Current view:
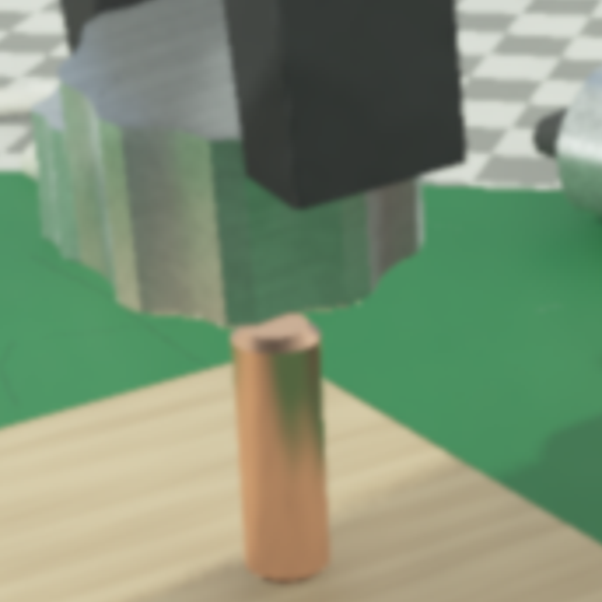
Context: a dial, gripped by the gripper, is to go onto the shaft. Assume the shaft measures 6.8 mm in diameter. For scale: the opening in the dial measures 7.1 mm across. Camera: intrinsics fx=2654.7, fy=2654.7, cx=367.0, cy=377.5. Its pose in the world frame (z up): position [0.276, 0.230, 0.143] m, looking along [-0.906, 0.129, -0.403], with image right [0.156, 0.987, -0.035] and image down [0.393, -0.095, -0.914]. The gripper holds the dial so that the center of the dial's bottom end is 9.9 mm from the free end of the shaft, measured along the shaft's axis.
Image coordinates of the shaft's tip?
(275, 324)
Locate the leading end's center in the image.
(252, 238)
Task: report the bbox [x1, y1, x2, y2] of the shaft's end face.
[242, 312, 307, 337]
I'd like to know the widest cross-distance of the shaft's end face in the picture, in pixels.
65 px
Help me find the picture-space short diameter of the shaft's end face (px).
25 px
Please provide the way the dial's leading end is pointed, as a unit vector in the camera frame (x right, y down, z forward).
[0.05, 0.83, 0.55]
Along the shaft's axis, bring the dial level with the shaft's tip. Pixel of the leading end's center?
(259, 366)
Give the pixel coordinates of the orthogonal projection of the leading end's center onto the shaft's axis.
(268, 200)
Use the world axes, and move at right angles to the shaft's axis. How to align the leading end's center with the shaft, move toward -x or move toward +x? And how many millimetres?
-x, 8 mm
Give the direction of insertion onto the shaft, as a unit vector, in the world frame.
[0.00, 0.00, -1.00]
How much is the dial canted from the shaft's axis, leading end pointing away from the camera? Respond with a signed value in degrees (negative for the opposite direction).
9.5
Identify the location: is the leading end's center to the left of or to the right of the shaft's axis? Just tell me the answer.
left
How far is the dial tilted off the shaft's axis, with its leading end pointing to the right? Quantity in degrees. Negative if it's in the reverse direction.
1.4
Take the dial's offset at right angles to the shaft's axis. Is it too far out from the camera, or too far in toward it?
Too far in toward the camera, 8 mm.
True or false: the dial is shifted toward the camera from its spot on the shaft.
True
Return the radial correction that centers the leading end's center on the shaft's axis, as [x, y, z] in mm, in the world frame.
[-7.5, 2.1, 0.0]
